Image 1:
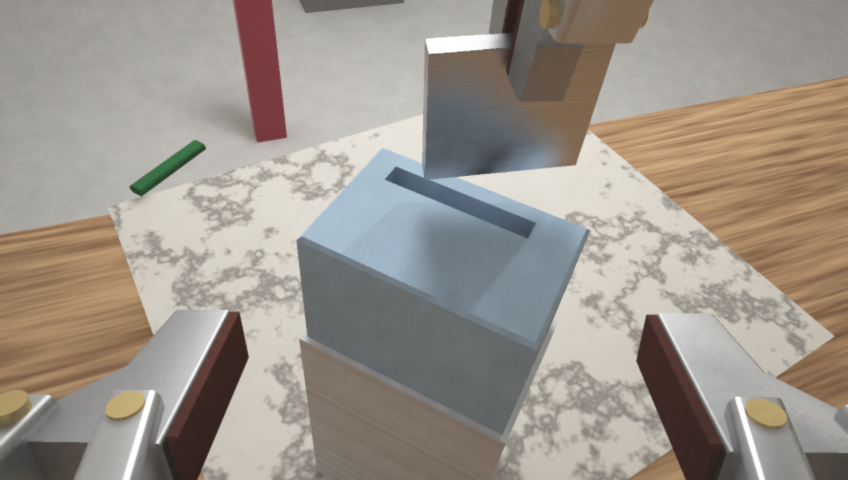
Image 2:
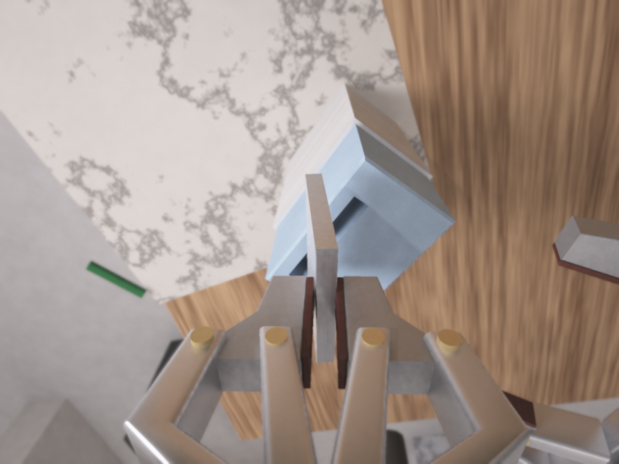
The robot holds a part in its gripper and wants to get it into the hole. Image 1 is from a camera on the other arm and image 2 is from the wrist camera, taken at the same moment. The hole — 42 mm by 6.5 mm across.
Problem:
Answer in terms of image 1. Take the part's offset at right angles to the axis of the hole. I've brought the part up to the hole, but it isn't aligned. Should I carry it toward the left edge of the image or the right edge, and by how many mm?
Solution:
The left edge, 8.7 mm
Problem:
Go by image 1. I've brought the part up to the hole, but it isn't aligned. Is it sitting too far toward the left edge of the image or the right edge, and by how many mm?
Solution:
The right edge, 8.7 mm
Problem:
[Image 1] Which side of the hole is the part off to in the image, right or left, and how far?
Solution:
Right, 8.7 mm
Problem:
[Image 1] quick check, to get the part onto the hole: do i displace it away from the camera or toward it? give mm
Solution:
toward the camera, 7.7 mm
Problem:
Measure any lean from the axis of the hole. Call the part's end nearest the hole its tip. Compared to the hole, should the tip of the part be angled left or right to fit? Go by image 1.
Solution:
Left.
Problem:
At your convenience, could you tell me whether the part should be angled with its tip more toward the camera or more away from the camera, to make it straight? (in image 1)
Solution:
Toward
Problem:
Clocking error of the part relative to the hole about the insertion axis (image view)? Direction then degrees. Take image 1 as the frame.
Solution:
CCW 36 deg
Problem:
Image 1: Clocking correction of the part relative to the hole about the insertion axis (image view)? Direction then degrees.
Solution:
CW 36 deg
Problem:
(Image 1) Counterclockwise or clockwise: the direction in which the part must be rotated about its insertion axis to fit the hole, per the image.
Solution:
clockwise
